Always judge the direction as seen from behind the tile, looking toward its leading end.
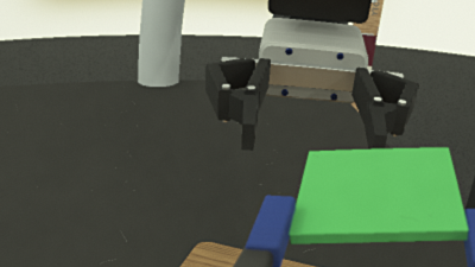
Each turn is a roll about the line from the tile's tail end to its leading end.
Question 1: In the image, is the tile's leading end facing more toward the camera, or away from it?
away
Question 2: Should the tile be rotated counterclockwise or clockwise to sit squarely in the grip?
clockwise
